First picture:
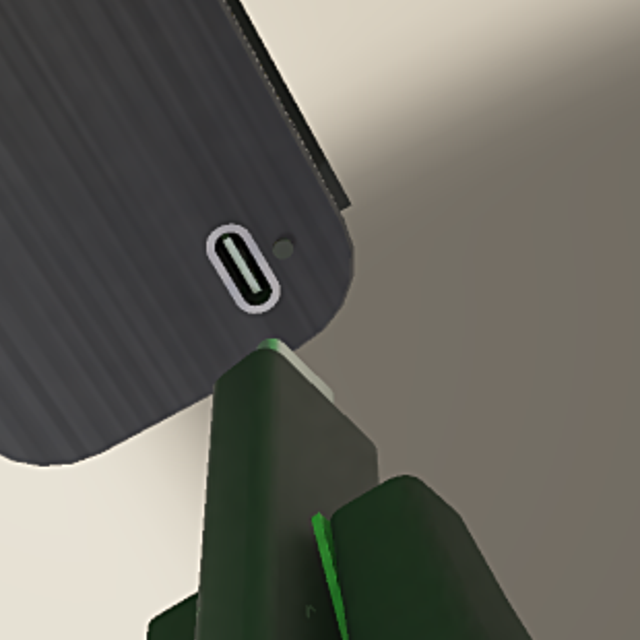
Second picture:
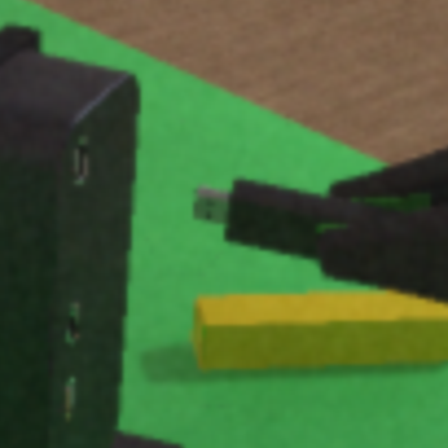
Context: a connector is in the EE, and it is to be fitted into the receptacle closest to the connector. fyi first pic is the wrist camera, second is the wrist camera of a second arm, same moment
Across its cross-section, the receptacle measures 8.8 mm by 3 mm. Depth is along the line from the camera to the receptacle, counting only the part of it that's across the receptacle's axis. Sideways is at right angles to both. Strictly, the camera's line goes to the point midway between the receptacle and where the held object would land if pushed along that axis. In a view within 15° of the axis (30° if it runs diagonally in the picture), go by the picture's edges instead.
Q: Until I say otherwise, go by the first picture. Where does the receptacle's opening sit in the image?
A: [243, 269]

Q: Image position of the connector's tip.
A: [295, 373]

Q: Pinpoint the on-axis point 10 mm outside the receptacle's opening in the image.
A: [260, 315]

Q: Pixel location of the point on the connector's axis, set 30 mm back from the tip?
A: [297, 601]

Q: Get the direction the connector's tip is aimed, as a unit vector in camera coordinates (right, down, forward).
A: [0.09, -0.48, 0.88]

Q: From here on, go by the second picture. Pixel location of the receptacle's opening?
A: [81, 161]

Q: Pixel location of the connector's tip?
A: [195, 202]

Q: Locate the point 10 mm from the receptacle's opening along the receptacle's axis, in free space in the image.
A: [126, 172]

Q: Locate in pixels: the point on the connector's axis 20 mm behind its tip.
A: [293, 222]

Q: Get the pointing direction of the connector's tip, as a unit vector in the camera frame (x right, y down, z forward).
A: [-0.98, -0.20, 0.10]

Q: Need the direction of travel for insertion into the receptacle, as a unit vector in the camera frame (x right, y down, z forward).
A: [-0.94, -0.20, 0.28]

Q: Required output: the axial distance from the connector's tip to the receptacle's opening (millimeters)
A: 25.7 mm

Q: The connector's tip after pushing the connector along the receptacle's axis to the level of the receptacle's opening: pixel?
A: [77, 173]

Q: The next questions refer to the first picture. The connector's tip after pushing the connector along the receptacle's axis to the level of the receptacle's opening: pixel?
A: [246, 244]

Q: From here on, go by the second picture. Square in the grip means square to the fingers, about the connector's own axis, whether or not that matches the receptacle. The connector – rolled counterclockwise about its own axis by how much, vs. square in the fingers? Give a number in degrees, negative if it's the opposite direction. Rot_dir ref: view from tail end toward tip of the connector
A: 5

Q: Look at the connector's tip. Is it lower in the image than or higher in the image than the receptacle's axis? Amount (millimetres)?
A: Lower, 2.6 mm

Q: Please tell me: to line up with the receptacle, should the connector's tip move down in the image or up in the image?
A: Up

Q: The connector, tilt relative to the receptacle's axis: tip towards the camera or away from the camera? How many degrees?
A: Towards, 10 degrees

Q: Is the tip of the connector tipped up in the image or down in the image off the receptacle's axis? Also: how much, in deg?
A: Down, 2 degrees

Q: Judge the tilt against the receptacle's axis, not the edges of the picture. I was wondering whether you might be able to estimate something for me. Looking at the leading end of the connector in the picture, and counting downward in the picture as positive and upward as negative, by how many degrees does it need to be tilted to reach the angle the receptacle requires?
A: -2°

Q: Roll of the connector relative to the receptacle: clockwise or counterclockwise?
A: Counterclockwise

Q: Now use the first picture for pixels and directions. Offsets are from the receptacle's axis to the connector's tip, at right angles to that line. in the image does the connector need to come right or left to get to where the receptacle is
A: left
